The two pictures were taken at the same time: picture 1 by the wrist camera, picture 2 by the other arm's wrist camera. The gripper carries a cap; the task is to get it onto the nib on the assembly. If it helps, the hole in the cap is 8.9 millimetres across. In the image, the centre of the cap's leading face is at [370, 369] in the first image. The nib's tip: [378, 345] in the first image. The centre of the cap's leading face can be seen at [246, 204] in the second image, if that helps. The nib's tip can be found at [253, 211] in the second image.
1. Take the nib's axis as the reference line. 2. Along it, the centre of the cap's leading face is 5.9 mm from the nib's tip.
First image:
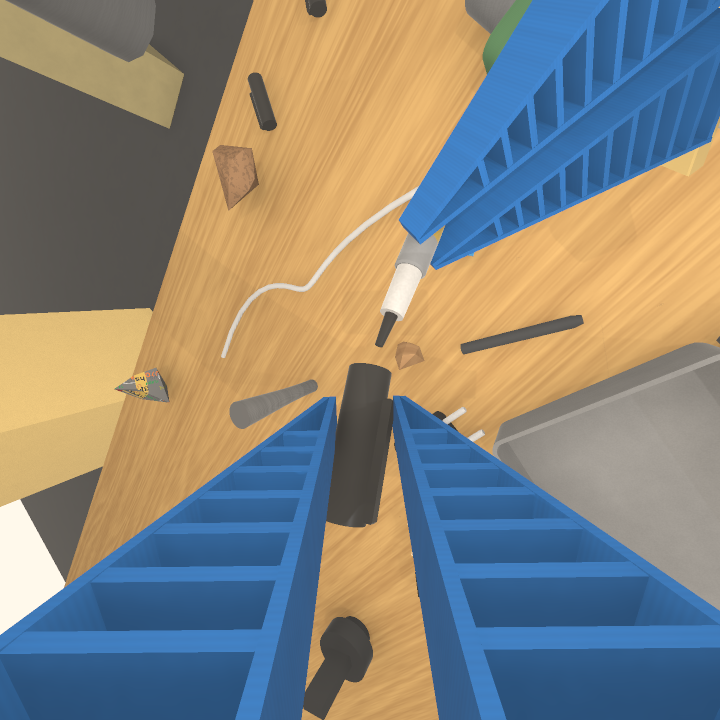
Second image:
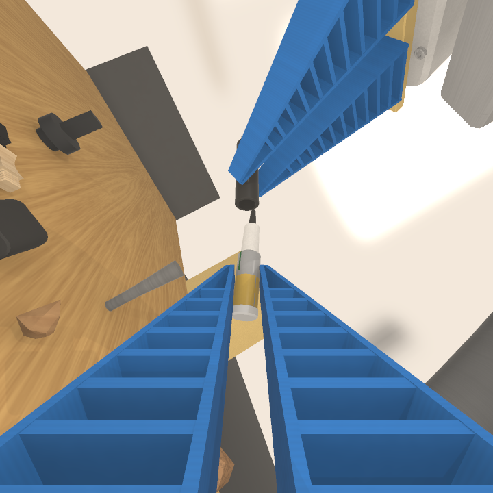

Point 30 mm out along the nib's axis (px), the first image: [334, 454]
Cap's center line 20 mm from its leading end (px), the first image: [356, 443]
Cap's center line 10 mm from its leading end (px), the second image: [247, 187]
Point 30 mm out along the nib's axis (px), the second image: [257, 169]
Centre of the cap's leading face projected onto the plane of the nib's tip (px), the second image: [245, 213]
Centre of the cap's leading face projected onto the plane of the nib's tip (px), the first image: [378, 350]
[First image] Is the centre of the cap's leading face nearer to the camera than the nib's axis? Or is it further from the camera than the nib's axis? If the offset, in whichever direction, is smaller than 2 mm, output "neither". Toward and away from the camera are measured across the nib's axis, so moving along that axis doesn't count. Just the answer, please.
Further
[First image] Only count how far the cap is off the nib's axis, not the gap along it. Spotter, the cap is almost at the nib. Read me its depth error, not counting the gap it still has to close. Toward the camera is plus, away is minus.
-4.0 mm
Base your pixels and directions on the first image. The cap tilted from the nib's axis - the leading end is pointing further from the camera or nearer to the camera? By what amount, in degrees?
2 degrees further
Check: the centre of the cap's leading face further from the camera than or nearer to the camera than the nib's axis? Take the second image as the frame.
Further
